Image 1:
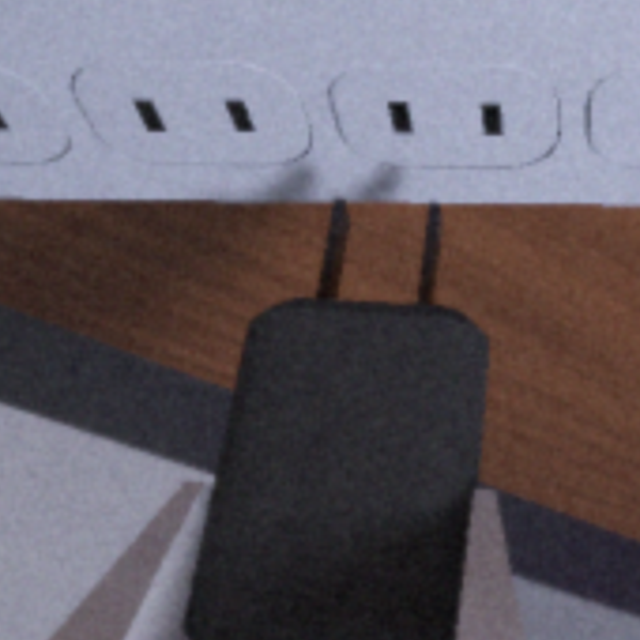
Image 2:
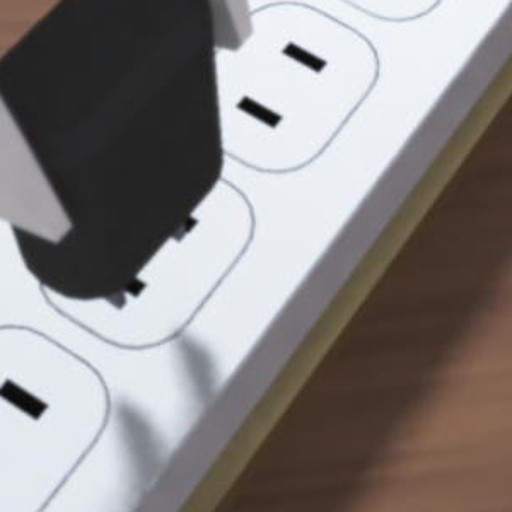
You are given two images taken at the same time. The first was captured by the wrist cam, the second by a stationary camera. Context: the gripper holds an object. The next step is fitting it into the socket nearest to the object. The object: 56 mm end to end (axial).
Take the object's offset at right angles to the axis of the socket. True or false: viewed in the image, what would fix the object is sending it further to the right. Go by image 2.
True
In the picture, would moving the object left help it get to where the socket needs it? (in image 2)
No
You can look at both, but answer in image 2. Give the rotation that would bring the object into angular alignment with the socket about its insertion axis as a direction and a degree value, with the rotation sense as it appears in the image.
anticlockwise 2.5 deg
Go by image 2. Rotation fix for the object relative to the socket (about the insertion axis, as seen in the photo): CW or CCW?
CCW
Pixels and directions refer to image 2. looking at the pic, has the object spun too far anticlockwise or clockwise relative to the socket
clockwise
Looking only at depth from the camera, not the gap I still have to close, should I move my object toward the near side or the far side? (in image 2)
Toward the far side.
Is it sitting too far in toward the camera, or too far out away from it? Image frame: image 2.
Too far in toward the camera
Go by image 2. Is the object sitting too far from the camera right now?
No
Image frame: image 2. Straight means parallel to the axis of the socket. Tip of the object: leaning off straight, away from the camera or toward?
Away
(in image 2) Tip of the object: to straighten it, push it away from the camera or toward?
Toward
